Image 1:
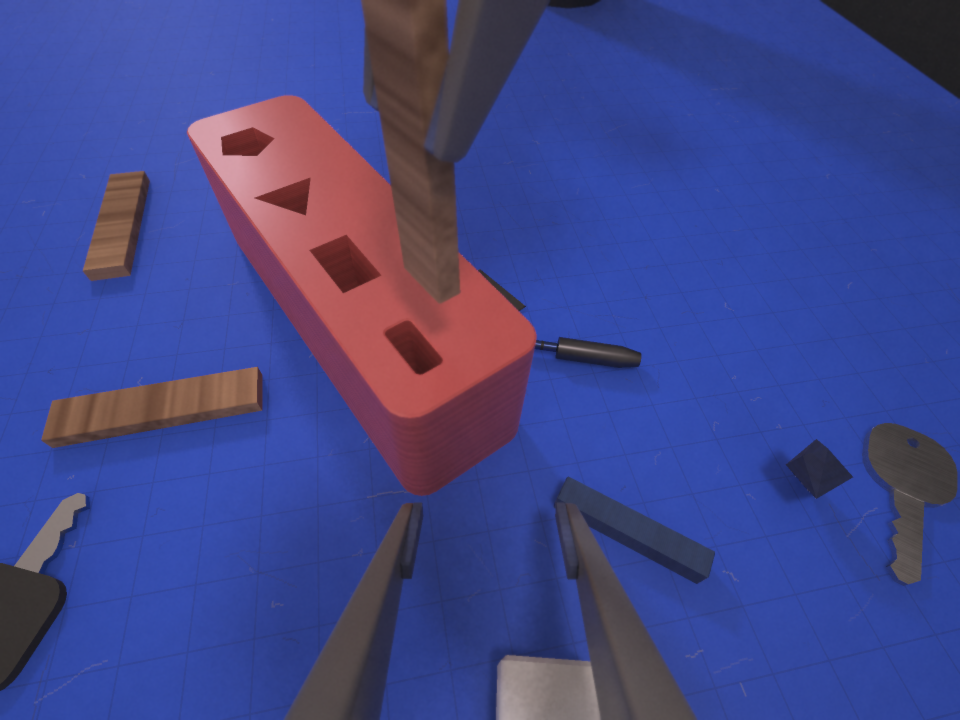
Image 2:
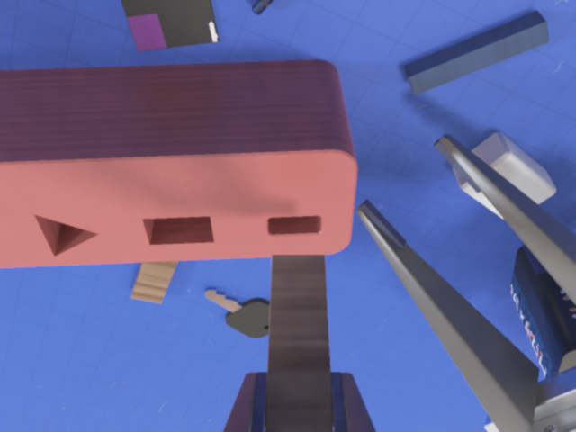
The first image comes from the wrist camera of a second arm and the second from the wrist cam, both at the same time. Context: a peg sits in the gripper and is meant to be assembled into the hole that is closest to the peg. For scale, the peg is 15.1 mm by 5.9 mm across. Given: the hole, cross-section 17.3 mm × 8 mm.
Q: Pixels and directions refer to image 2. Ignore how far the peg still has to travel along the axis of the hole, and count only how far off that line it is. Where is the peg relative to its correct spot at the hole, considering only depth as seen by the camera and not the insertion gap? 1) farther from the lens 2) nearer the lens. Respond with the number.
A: 2
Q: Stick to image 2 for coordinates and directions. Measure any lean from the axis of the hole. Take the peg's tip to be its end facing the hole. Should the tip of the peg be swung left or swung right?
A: It should be swung left.
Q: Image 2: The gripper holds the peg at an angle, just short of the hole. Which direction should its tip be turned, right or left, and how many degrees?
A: Left, 3 degrees
